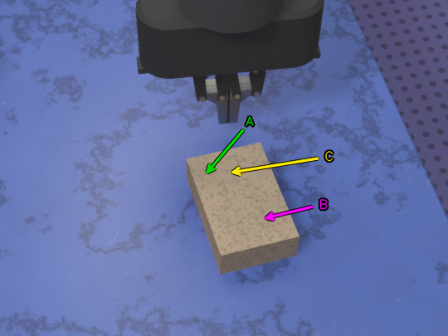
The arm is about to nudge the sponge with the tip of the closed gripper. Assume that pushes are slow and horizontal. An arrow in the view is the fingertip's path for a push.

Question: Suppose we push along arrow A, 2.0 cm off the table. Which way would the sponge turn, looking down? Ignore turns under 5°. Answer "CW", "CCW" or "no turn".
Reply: CCW
